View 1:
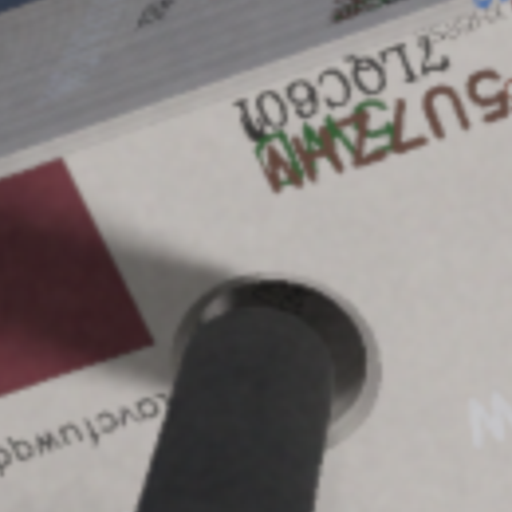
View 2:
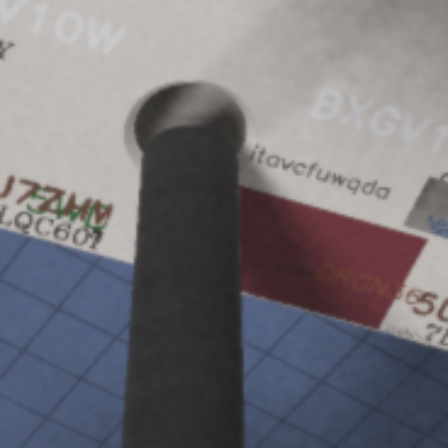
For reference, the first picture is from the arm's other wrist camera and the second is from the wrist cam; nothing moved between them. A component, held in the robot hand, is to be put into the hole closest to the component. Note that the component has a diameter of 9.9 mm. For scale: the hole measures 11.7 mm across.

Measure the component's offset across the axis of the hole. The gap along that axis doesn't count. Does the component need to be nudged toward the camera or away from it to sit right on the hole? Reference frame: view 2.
Toward it
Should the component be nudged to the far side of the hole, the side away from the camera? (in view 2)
No
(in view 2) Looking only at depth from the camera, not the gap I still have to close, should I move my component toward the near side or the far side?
Toward the near side.
